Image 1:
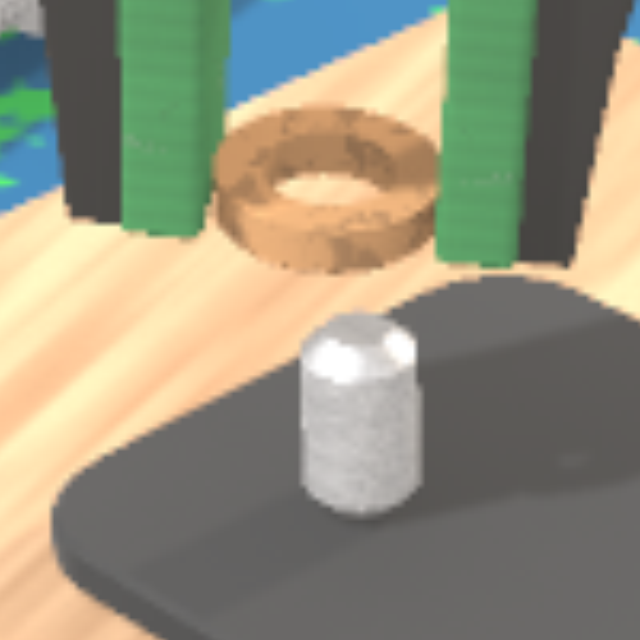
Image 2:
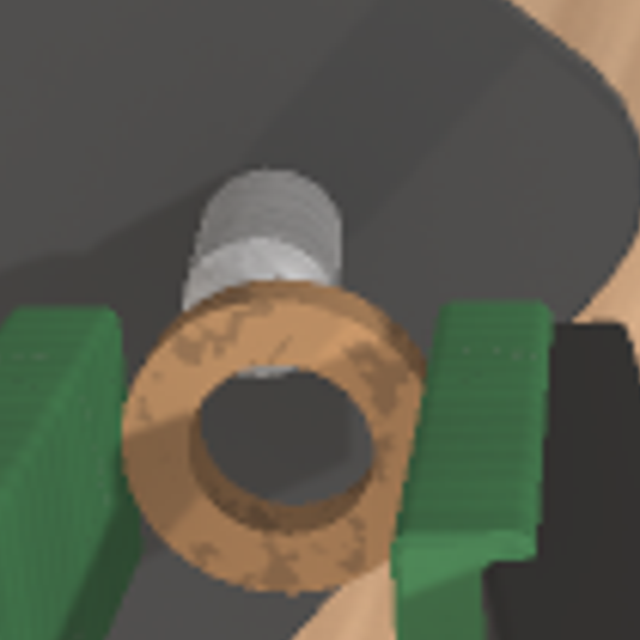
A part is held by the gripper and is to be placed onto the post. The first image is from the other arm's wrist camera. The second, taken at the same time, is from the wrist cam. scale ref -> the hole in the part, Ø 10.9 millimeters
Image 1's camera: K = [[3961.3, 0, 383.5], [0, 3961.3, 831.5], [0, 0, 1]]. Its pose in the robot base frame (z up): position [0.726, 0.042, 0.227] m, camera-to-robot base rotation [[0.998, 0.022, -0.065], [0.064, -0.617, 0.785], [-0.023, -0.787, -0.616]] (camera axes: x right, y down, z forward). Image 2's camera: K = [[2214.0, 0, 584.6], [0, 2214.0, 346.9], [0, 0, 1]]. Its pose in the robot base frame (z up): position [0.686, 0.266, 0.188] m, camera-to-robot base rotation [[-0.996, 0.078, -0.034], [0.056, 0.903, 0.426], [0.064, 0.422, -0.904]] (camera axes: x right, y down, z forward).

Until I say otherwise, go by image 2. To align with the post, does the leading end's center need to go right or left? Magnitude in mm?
left, 2.9 mm
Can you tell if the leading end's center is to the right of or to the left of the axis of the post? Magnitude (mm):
right, 2.9 mm
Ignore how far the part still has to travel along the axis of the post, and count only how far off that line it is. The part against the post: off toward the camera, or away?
away
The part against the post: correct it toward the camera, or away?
toward the camera
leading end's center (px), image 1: (327, 211)
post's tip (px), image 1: (357, 329)
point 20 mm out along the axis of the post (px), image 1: (350, 110)
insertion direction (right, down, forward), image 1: [0.02, 0.79, 0.62]
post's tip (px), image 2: (257, 321)
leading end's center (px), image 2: (290, 422)
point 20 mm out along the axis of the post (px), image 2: (232, 470)
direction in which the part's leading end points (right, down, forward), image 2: [0.01, -0.37, 0.93]
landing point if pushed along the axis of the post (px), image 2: (298, 355)
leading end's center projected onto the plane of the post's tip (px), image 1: (331, 312)
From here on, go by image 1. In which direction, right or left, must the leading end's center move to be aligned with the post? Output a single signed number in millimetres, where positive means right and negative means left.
2.1
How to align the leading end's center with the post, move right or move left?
right
